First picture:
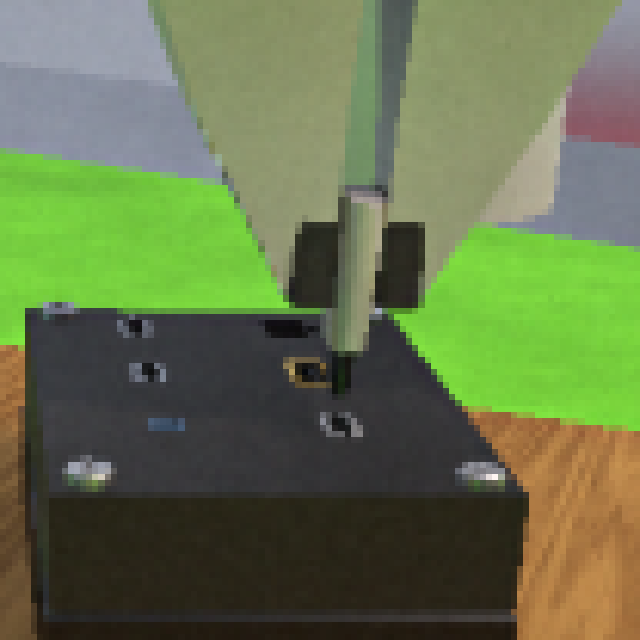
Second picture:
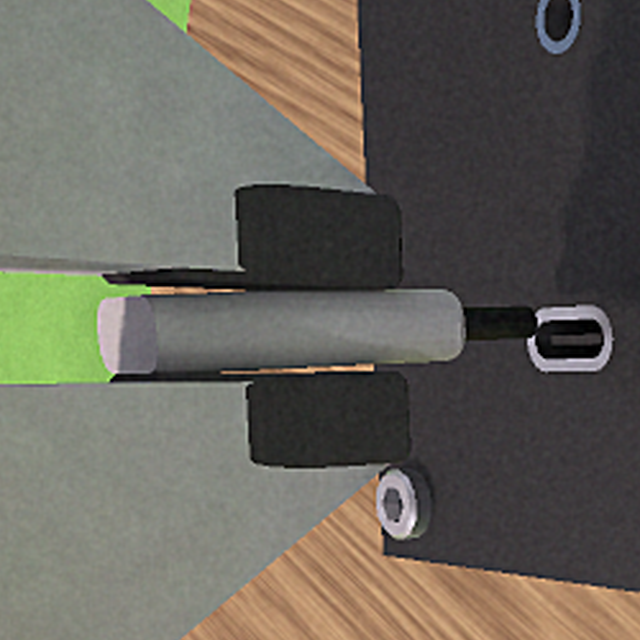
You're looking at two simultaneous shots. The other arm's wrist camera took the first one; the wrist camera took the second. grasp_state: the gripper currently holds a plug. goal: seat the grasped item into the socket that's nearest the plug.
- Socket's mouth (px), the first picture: (340, 426)
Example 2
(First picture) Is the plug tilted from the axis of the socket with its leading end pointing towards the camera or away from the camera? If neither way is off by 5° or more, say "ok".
ok
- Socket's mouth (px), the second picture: (569, 339)
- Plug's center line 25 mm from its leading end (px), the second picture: (176, 333)
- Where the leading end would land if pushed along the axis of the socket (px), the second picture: (568, 324)
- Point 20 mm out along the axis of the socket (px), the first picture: (352, 290)
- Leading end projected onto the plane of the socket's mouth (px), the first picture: (332, 426)
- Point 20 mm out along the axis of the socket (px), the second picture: (341, 336)
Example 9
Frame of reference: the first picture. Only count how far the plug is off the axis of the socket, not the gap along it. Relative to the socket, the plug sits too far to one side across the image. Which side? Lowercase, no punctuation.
left
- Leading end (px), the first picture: (335, 387)
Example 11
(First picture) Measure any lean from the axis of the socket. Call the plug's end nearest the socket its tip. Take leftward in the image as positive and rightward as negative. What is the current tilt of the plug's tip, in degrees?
3.4°
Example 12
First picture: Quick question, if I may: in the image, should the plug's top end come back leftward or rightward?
It should come back 3.4° leftward.
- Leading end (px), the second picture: (510, 323)
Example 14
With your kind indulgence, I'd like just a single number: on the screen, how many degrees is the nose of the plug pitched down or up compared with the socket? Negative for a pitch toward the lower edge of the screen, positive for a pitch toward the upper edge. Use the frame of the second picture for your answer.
+2.8°
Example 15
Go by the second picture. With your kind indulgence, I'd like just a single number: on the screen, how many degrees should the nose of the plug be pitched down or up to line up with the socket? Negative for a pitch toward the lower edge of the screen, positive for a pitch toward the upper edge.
-2.8°
